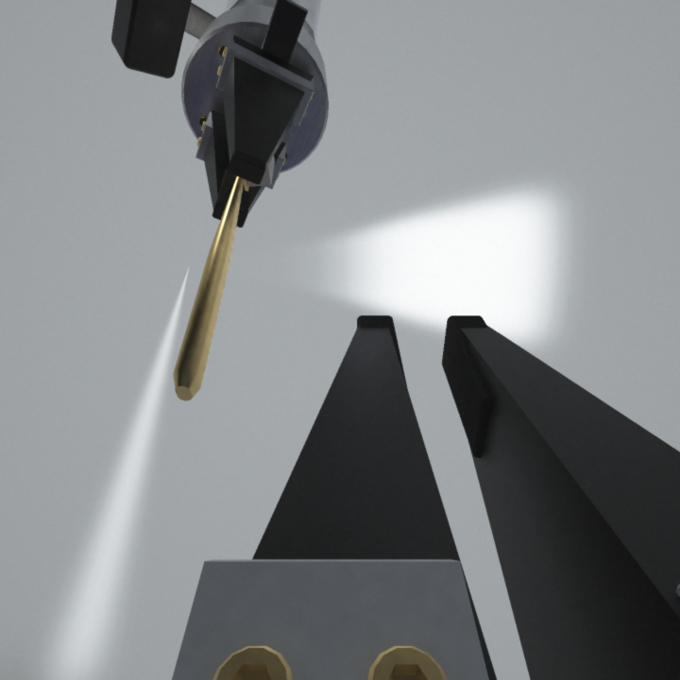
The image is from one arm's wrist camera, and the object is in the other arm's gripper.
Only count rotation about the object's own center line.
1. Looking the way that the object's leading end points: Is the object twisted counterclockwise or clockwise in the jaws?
clockwise
